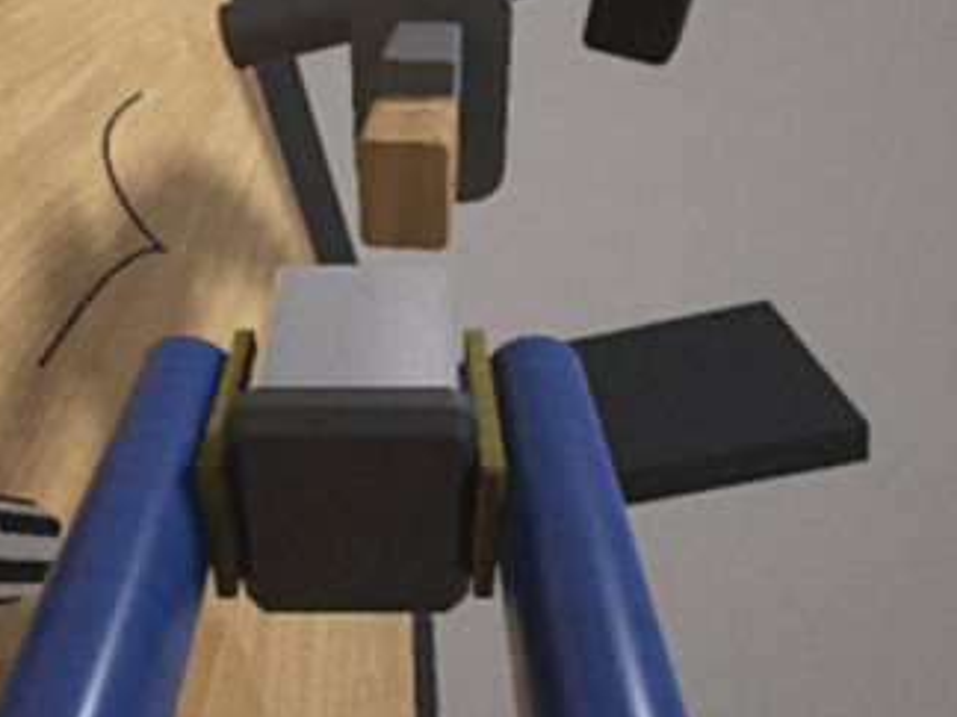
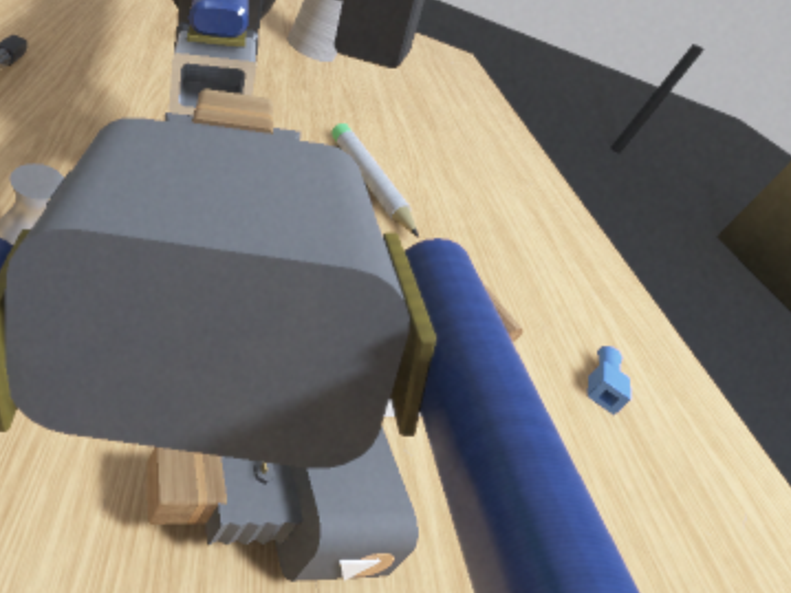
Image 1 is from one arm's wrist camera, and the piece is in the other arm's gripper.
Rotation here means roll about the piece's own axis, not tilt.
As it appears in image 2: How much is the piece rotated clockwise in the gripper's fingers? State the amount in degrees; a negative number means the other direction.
7.3

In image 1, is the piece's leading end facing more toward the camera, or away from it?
toward
